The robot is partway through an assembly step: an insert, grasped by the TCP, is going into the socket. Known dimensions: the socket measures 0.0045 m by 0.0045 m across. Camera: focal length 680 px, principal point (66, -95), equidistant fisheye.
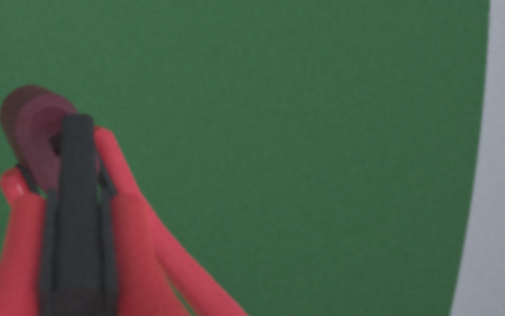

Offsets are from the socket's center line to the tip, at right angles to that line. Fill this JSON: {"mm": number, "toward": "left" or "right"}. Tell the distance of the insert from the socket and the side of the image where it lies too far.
{"mm": 3, "toward": "right"}
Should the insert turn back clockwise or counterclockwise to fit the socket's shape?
counterclockwise
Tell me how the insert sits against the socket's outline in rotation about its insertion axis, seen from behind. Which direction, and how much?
Clockwise, 22.8 degrees
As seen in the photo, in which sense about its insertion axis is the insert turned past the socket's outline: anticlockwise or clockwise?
clockwise
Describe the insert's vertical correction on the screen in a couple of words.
Move it down
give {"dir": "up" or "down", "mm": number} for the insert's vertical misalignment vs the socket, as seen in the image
{"dir": "up", "mm": 5}
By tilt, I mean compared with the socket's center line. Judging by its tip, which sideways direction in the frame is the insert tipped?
Right
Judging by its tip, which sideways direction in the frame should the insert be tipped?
Left
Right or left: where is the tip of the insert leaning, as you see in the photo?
right
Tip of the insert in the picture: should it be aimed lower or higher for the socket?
lower
